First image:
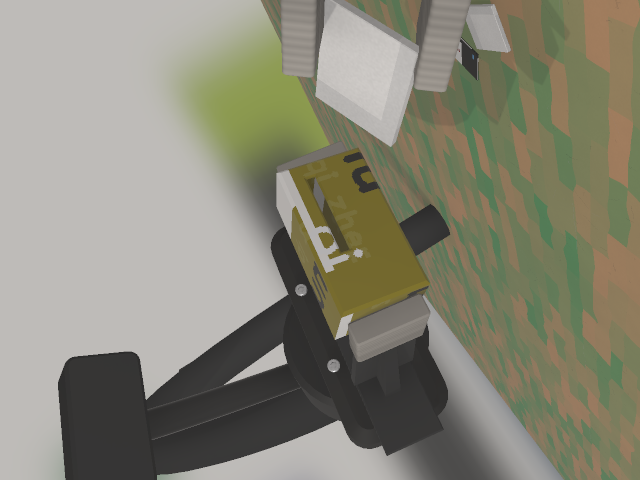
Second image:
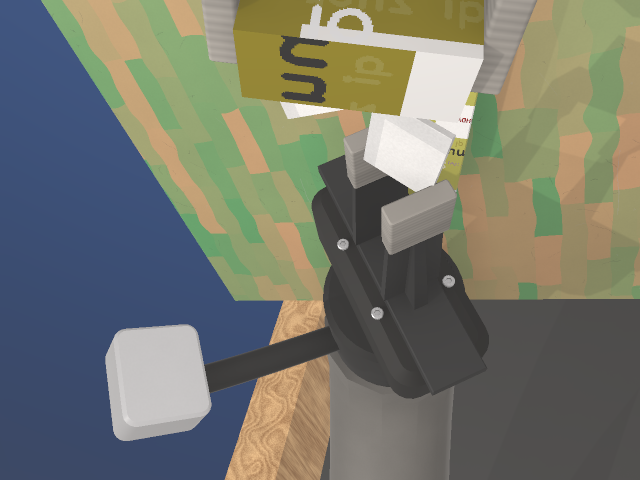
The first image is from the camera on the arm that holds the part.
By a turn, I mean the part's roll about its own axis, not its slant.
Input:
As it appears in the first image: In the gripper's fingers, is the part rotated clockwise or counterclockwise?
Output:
clockwise
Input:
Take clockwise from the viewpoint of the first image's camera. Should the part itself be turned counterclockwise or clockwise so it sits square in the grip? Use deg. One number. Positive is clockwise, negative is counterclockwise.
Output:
-31
